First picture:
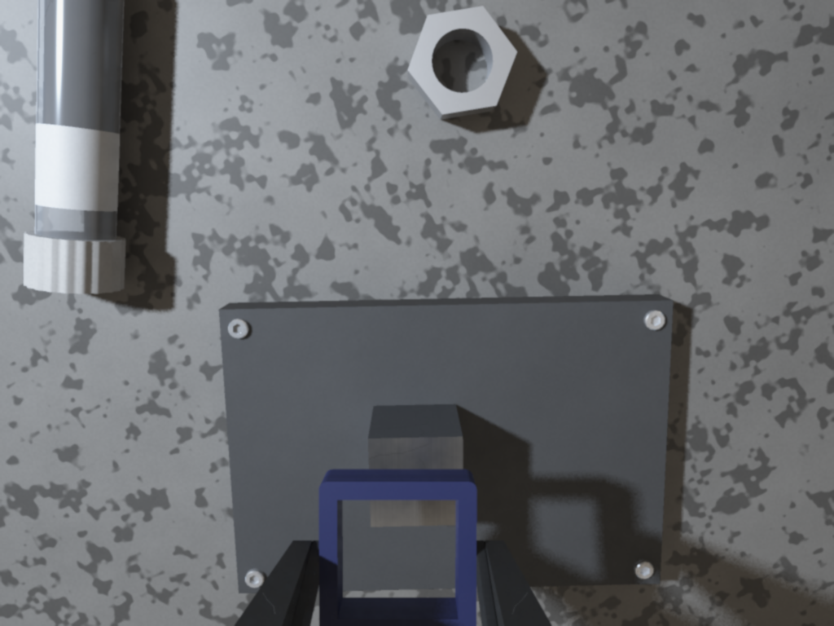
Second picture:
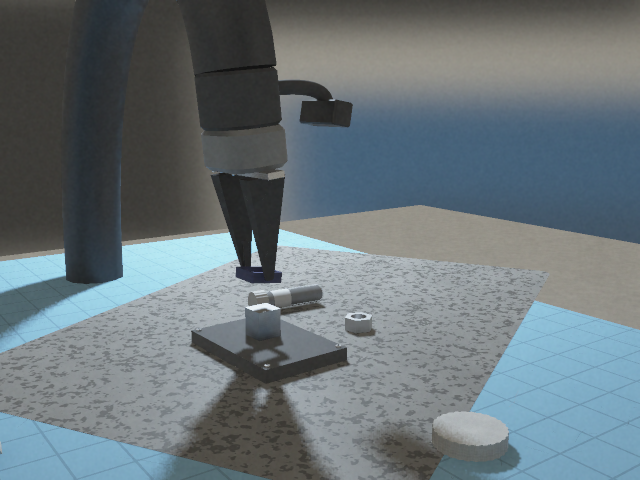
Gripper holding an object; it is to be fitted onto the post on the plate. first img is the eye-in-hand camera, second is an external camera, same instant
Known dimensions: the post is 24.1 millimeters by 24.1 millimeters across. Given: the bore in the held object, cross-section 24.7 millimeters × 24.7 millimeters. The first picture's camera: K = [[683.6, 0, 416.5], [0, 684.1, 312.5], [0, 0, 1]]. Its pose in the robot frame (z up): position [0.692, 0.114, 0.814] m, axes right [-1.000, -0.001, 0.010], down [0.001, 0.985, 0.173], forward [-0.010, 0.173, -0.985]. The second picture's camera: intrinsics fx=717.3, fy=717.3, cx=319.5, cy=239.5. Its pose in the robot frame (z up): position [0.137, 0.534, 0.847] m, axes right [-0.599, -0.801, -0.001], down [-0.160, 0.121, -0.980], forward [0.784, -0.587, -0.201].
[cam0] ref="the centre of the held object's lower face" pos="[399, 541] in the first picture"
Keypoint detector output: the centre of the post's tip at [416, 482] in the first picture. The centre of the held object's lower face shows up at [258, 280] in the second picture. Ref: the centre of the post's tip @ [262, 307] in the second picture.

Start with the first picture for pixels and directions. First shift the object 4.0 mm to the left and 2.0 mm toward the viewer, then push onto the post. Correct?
No. That move goes the wrong way. Swing the object's back end 8 degrees away from the viewer, pivoting on its leading end. Move the object 4.0 mm to the right and 2.0 mm toward the viewer. Then slide it straight on.
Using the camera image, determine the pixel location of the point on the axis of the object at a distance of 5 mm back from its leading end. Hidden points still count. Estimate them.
[398, 550]
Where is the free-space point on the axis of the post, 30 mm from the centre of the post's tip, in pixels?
[417, 540]
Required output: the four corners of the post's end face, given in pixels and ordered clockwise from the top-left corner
[367, 438], [462, 436], [463, 524], [370, 527]
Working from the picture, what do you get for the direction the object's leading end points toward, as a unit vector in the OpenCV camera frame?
[0.00, -0.04, 1.00]
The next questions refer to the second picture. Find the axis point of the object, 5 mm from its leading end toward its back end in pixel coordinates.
[258, 274]
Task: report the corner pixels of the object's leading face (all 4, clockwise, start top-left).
[234, 277], [263, 276], [281, 283], [252, 283]
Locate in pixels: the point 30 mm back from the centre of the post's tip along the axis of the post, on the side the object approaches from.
[262, 277]
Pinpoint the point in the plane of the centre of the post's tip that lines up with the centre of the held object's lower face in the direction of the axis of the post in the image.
[258, 307]
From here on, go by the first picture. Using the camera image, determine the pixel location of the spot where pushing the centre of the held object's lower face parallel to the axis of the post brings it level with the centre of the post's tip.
[400, 489]
